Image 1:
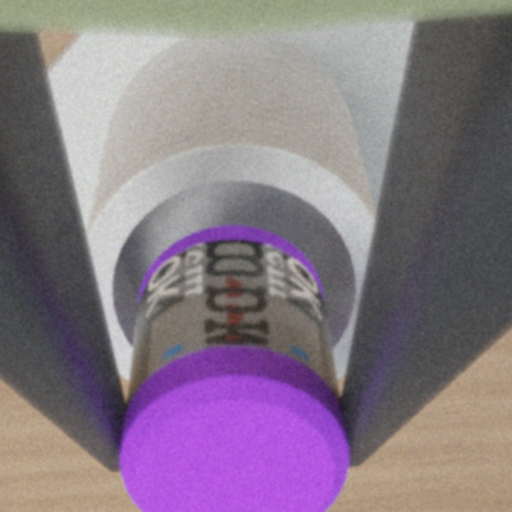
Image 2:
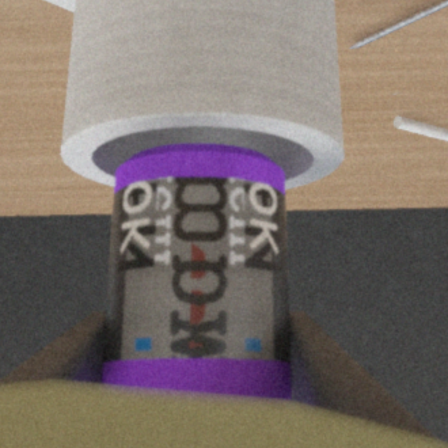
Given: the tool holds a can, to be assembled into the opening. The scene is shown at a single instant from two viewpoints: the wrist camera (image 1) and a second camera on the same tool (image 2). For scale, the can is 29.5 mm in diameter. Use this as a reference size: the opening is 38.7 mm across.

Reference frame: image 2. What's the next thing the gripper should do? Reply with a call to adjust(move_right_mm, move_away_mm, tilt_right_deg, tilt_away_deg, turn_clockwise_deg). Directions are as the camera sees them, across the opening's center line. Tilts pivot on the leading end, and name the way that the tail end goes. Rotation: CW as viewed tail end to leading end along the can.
adjust(0.4, -1.2, 0, 0, 0)
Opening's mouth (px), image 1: (233, 298)
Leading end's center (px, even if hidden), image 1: (231, 305)
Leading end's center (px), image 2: (200, 165)
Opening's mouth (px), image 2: (203, 162)
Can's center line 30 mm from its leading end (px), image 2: (197, 348)
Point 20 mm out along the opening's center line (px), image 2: (201, 281)
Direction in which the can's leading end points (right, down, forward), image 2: [0.00, -0.90, 0.44]
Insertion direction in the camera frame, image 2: [0.00, -0.90, 0.44]
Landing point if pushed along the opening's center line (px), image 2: (200, 164)
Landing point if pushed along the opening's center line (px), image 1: (231, 304)
